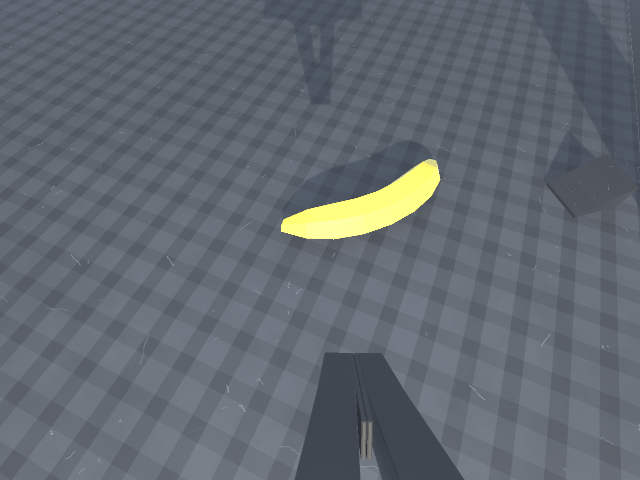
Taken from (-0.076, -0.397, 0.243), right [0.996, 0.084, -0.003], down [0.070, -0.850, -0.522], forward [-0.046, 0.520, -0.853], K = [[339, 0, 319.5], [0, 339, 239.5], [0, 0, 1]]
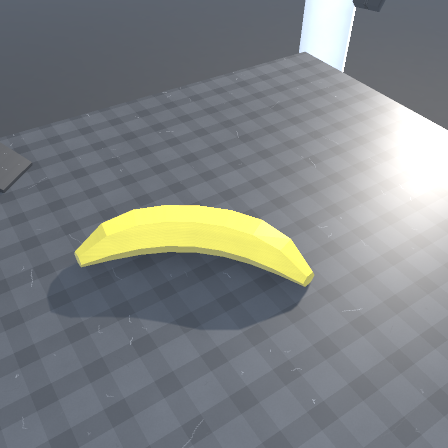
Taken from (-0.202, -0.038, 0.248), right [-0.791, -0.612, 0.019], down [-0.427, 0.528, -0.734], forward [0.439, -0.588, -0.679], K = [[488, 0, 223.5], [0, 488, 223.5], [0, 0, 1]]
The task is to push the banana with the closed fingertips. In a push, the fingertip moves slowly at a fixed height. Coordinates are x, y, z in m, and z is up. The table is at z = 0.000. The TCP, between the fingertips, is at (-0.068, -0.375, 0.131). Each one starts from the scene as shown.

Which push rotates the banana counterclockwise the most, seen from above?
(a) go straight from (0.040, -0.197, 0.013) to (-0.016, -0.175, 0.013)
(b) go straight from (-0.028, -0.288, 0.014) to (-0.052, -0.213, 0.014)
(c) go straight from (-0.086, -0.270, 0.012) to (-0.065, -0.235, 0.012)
(a)
